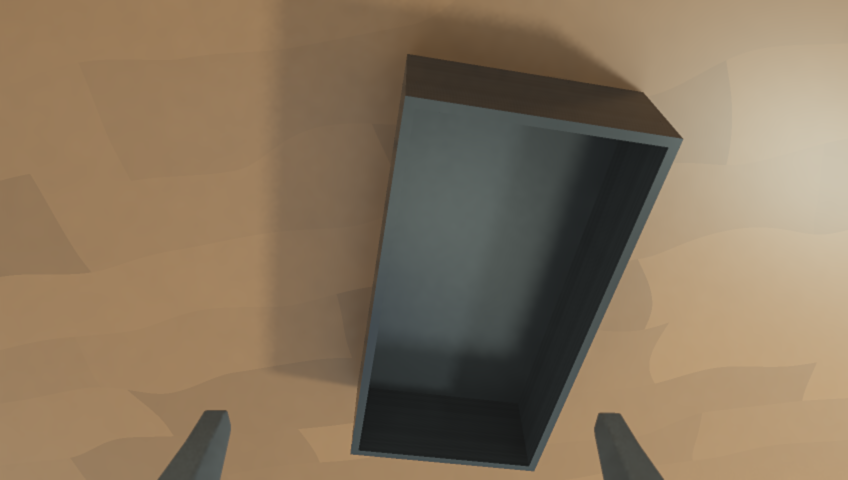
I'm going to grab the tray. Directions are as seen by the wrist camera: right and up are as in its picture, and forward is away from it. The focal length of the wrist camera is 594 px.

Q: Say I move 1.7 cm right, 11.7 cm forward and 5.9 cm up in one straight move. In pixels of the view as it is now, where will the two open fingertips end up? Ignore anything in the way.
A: (368, 180) and (552, 182)

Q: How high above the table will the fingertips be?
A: 3.7 cm

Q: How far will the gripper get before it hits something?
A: All the way

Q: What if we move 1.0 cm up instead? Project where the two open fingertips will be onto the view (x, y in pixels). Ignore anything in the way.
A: (229, 369) and (595, 372)

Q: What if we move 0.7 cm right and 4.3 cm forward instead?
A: (309, 370) and (576, 372)

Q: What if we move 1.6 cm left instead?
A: (148, 418) and (515, 421)

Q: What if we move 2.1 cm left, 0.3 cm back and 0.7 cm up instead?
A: (114, 389) and (490, 392)

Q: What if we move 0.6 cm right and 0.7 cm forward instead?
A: (269, 408) and (615, 411)

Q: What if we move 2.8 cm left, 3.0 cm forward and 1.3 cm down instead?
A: (156, 435) and (450, 437)
